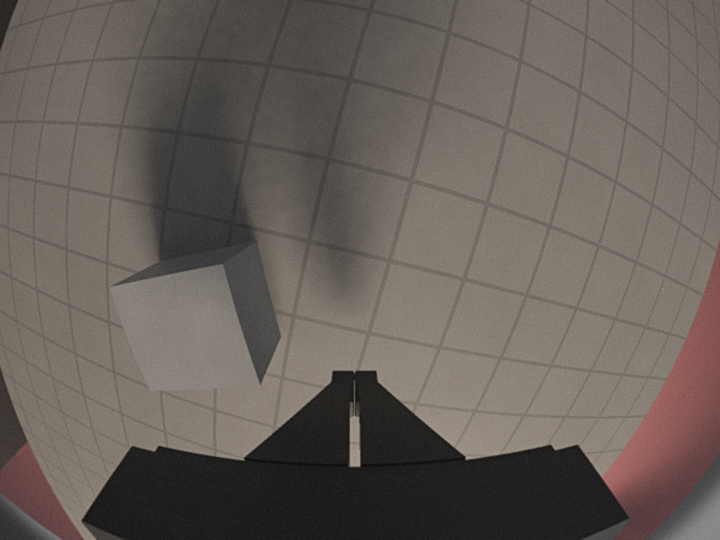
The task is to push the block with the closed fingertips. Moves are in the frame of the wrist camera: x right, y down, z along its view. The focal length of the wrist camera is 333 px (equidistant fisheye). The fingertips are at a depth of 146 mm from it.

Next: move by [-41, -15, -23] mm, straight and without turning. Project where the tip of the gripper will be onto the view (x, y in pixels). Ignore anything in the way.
[250, 356]

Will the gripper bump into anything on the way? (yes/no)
yes

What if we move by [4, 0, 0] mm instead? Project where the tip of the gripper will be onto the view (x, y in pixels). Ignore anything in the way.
[363, 378]

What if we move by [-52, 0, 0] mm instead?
[244, 373]
